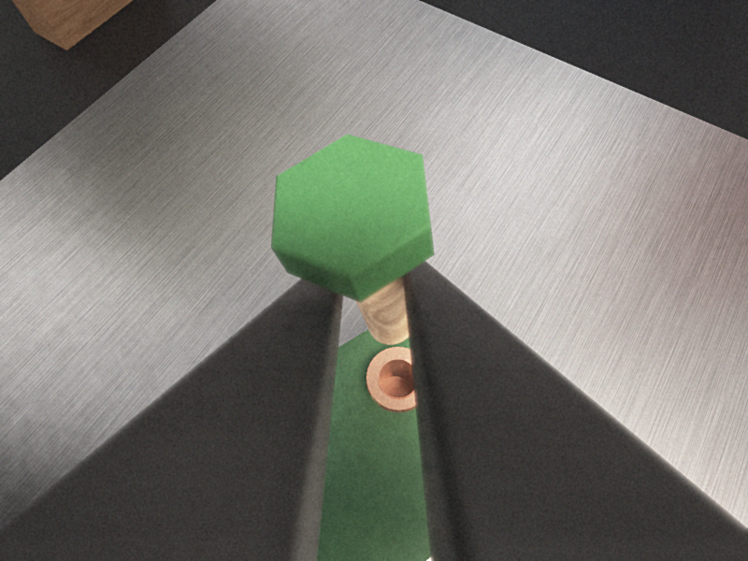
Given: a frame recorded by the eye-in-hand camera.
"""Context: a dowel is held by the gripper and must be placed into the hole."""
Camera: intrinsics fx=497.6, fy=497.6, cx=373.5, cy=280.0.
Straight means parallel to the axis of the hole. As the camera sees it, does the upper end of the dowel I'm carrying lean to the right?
No
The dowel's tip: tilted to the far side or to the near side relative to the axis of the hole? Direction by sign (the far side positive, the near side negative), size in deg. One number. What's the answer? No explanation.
-2
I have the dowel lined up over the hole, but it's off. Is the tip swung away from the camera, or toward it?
Toward the camera.
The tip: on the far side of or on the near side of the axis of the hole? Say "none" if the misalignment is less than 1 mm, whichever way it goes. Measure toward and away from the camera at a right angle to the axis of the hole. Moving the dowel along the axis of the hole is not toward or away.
far side
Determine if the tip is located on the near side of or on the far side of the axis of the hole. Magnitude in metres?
far side, 0.0038 m
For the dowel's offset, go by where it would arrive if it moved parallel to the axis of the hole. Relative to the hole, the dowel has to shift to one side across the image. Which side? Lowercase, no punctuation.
right
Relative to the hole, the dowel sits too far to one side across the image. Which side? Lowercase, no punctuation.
left
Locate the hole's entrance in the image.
[398, 377]
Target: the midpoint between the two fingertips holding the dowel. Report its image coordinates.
[373, 269]
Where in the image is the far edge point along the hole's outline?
[400, 358]
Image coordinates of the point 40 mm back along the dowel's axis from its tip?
[355, 218]
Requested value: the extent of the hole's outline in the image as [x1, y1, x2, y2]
[379, 358, 417, 397]
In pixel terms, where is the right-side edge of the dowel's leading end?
[414, 324]
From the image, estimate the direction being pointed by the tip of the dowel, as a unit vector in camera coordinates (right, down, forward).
[0.17, 0.47, 0.87]
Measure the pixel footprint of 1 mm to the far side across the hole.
3.6
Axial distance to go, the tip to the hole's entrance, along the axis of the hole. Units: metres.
Can't tell exactly when looking along the axis: probably 0.0300 to 0.0450 m. A side view would help.
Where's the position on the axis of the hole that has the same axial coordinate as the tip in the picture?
[404, 340]
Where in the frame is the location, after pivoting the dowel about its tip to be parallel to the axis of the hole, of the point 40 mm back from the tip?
[399, 228]
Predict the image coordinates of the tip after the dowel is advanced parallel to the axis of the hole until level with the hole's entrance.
[387, 362]
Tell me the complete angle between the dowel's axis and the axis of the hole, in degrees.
10 deg
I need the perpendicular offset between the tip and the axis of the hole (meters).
0.0052 m
